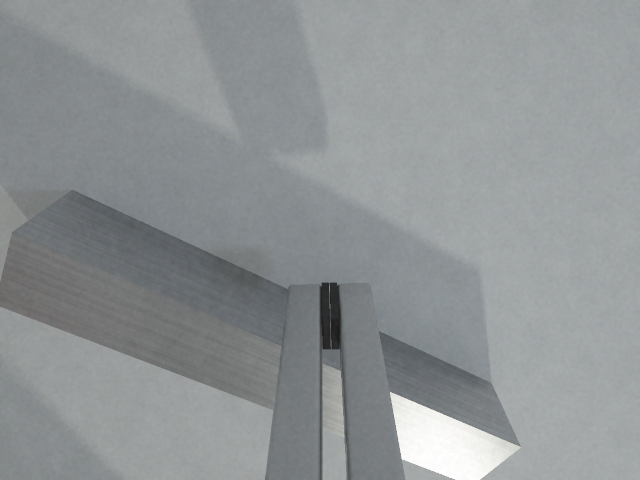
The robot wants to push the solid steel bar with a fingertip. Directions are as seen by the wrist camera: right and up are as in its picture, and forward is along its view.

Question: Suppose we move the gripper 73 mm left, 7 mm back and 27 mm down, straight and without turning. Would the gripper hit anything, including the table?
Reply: Yes.
